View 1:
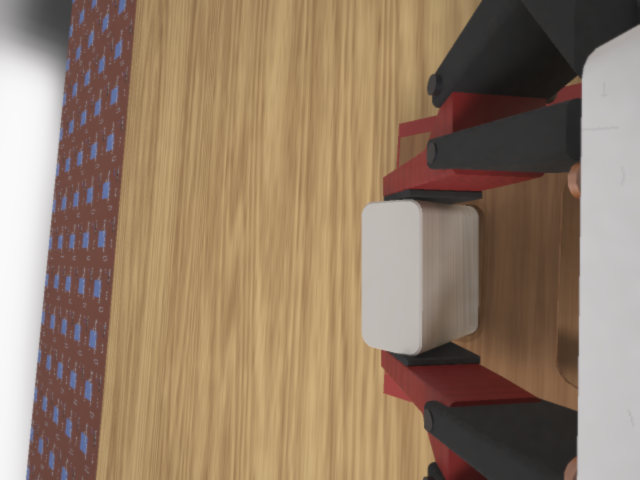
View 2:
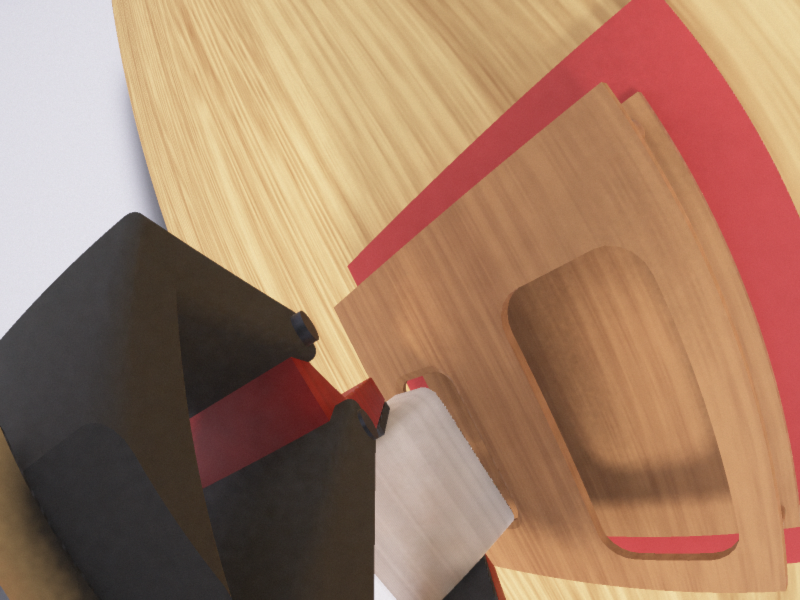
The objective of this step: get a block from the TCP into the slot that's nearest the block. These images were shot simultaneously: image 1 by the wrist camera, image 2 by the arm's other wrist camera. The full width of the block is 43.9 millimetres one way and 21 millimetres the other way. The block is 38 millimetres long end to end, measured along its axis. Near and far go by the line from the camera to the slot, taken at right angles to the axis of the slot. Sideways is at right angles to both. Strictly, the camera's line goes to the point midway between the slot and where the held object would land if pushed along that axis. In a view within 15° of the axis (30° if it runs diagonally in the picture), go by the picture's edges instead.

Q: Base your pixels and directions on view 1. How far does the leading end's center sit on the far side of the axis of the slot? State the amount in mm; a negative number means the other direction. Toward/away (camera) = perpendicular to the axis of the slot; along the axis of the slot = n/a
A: -2
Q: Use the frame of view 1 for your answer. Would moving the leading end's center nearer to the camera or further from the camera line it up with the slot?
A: further
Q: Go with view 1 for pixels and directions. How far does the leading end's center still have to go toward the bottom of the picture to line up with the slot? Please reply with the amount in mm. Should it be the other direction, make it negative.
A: 0
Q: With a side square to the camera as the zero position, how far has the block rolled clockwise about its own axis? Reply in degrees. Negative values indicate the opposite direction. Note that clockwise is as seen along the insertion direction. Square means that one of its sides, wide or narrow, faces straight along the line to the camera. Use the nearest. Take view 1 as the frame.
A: 9.8
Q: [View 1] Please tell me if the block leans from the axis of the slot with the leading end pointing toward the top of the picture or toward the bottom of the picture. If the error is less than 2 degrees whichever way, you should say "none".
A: up
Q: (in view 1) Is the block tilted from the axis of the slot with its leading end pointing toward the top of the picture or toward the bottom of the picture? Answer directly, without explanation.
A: up
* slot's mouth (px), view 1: [448, 268]
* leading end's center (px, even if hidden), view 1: [449, 268]
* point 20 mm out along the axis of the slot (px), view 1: [420, 265]
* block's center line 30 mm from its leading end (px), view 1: [403, 274]
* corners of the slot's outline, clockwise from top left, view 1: [423, 206], [484, 203], [477, 339], [416, 328]
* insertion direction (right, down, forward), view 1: [0.70, 0.09, 0.71]
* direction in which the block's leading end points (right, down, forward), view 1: [0.70, -0.01, 0.71]
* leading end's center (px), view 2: [453, 459]
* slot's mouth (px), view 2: [456, 454]
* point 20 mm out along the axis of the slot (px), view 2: [399, 496]
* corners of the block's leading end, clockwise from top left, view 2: [391, 397], [432, 385], [518, 519], [470, 515]
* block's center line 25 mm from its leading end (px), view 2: [385, 522]
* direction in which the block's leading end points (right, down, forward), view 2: [0.69, -0.42, 0.59]
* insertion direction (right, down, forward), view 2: [0.74, -0.33, 0.58]
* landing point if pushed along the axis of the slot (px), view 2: [459, 454]
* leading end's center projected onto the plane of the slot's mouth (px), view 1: [452, 269]
